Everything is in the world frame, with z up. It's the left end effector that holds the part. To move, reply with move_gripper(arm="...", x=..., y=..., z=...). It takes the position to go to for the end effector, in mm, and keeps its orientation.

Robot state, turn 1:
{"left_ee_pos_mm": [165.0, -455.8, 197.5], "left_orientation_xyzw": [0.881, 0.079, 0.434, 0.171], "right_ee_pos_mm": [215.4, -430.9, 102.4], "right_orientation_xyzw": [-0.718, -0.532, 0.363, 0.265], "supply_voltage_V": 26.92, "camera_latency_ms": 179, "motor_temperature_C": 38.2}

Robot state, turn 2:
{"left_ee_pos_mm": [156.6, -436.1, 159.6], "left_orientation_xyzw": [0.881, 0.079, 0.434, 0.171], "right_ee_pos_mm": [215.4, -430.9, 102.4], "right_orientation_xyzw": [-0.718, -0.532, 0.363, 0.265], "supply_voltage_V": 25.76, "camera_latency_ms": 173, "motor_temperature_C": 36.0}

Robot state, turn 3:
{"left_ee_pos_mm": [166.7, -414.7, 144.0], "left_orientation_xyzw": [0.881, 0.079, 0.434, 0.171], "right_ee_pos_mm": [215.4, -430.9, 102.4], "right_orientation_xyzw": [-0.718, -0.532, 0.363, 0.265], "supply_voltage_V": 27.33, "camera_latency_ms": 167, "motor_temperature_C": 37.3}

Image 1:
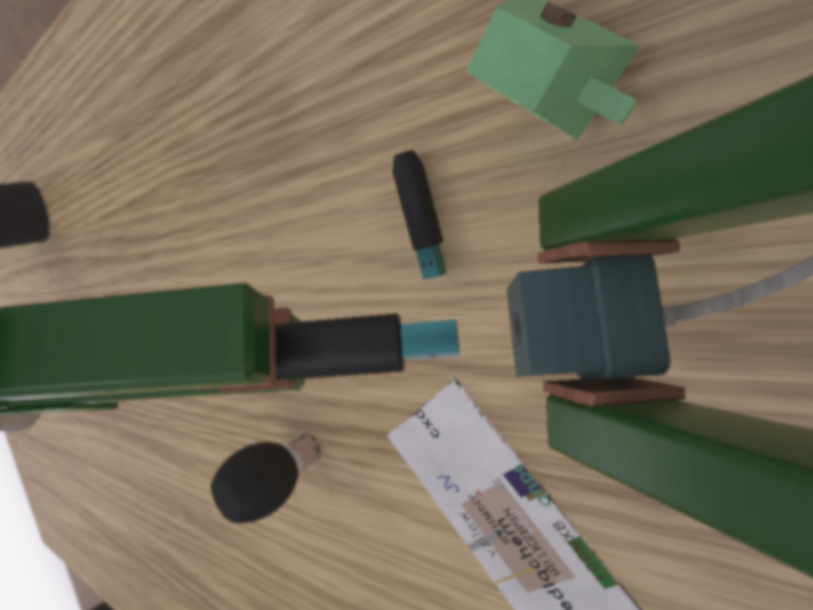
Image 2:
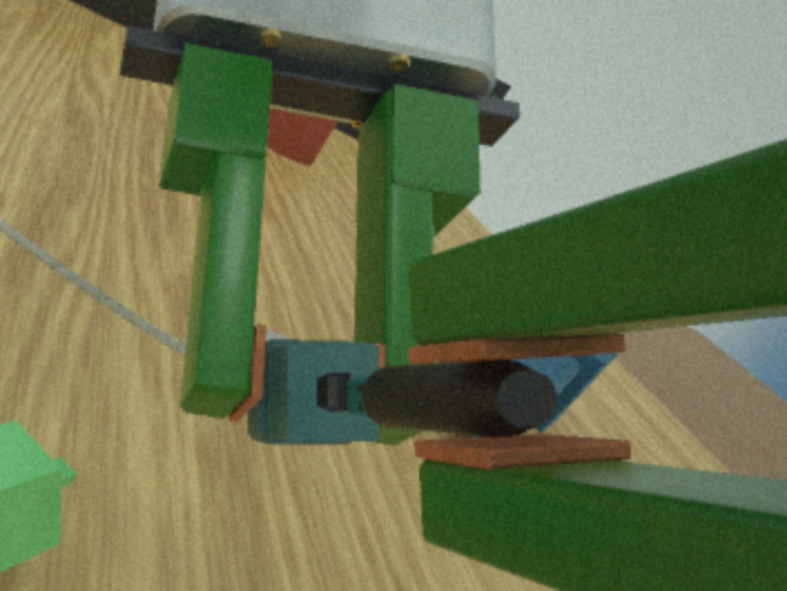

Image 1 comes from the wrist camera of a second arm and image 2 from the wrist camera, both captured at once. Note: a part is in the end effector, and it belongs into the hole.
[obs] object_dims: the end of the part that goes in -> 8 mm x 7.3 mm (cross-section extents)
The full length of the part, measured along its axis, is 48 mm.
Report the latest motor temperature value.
37.3 C
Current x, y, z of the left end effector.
[166.7, -414.7, 144.0]
